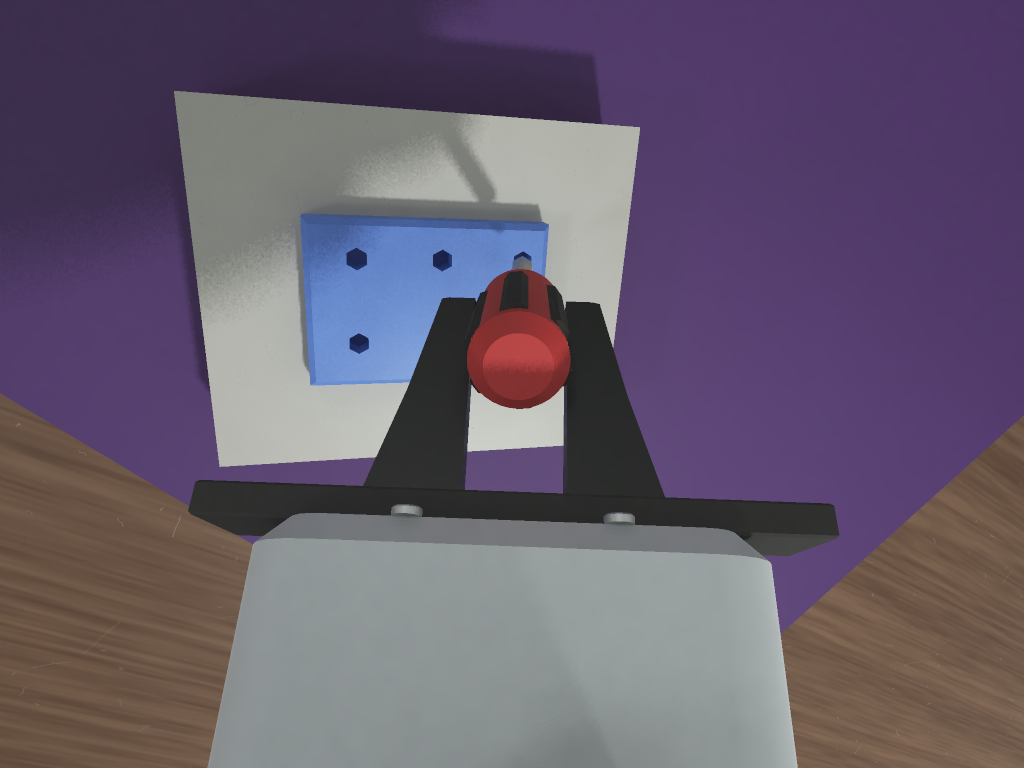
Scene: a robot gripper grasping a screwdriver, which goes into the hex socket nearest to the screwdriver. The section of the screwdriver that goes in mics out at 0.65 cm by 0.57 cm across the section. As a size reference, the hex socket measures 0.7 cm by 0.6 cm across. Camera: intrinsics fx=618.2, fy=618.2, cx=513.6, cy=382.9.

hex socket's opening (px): (522, 261)
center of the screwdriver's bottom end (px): (522, 266)
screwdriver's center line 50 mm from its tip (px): (520, 310)
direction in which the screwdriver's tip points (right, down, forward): [0.02, -0.37, 0.93]
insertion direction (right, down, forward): [-0.25, -0.36, 0.90]
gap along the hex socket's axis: 15.1 mm
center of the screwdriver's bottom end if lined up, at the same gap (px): (535, 270)
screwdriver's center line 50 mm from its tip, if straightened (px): (578, 307)
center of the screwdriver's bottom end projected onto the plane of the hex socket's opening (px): (509, 257)
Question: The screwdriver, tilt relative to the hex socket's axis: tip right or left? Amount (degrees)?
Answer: right, 15 degrees
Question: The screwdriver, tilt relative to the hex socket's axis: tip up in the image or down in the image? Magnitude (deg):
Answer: 0 degrees
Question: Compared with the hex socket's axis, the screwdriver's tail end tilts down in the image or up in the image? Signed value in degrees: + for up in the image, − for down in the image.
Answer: 0
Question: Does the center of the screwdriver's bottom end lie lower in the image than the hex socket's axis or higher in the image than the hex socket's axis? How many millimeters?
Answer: higher, 1.5 mm
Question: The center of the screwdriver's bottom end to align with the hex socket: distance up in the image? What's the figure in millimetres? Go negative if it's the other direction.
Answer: -1.5
